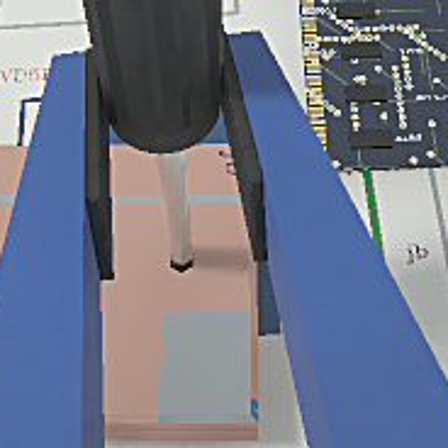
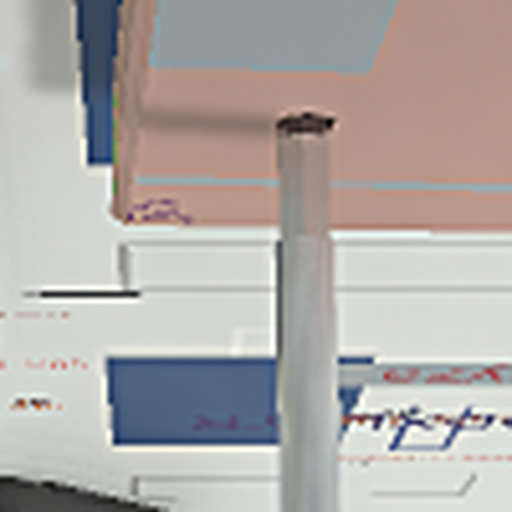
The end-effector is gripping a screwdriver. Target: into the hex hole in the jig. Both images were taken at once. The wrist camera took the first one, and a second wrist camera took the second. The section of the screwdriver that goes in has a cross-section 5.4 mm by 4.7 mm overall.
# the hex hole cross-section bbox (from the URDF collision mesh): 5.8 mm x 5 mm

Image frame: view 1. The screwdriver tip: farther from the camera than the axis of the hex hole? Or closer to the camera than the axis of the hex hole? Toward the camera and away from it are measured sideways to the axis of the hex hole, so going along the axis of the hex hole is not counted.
farther
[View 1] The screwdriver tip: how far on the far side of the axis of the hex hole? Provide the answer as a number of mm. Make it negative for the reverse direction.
1.1
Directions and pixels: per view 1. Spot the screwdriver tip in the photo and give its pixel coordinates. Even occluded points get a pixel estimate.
(181,254)
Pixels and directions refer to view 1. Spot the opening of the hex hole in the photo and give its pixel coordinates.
(181,261)
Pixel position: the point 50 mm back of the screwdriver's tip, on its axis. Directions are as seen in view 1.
(166,131)
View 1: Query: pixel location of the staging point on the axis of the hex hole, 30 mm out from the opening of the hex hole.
(173,194)
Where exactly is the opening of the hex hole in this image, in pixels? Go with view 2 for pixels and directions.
(305,124)
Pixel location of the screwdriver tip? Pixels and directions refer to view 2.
(303,139)
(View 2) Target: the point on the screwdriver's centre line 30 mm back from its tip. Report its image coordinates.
(309,464)
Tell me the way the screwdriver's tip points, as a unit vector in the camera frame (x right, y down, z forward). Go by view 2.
[-0.03, -0.97, 0.25]
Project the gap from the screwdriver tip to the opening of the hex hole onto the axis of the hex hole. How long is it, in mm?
1.0 mm
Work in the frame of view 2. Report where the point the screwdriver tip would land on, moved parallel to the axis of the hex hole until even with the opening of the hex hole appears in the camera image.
(303,128)
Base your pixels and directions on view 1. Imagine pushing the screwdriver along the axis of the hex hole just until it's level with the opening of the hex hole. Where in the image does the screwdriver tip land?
(182,256)
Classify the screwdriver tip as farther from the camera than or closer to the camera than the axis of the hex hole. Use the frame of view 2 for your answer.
farther
